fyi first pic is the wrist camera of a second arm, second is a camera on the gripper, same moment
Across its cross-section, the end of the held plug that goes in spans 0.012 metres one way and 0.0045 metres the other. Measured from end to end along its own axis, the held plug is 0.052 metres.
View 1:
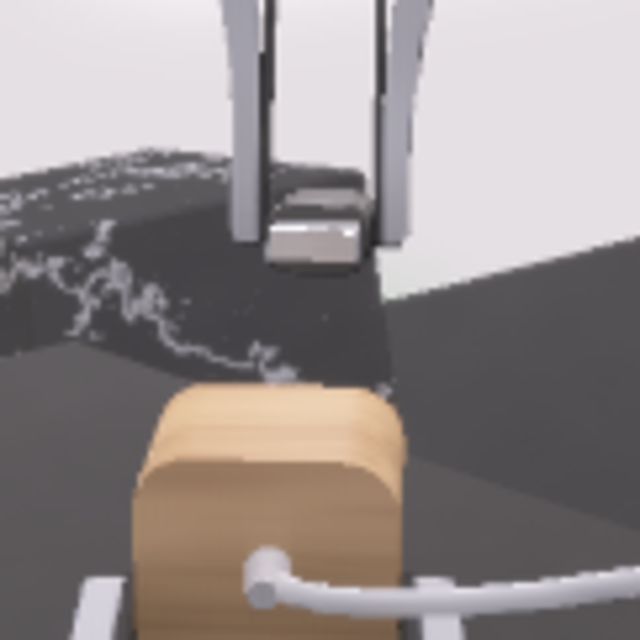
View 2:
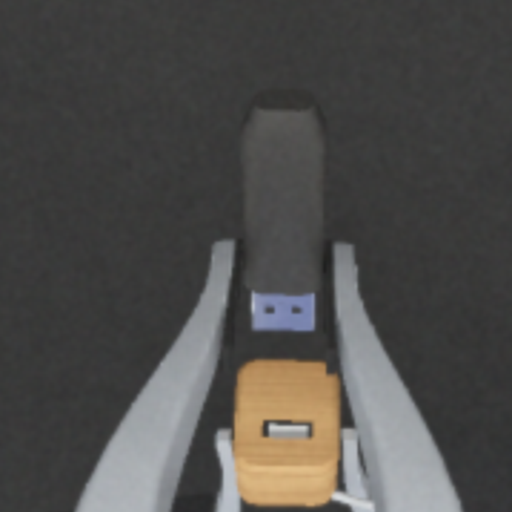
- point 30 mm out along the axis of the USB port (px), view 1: (302, 382)
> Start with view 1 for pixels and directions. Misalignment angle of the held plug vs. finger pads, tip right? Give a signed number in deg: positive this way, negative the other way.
0
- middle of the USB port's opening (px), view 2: (287, 429)
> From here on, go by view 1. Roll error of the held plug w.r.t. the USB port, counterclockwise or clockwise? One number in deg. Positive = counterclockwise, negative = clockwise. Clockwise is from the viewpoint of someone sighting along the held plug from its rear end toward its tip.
0
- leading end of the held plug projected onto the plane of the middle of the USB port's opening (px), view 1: (278, 412)
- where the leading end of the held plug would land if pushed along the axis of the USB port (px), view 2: (284, 457)
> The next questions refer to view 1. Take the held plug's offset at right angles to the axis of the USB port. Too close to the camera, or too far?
Too close.
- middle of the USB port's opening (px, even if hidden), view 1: (284, 480)
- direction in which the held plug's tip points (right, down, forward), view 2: [-0.02, 0.86, 0.52]
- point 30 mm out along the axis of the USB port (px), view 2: (287, 368)
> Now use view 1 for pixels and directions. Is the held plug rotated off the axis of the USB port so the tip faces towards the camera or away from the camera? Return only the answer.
towards
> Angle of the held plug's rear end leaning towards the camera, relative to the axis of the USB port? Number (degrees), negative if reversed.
-12
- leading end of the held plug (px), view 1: (312, 246)
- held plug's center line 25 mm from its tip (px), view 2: (283, 225)
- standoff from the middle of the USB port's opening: 0.0616 m
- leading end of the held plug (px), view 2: (283, 322)
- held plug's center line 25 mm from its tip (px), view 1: (322, 232)
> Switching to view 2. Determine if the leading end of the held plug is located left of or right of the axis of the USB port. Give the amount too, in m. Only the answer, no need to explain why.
left, 0.0008 m
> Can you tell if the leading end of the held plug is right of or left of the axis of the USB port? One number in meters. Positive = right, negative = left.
-0.0008
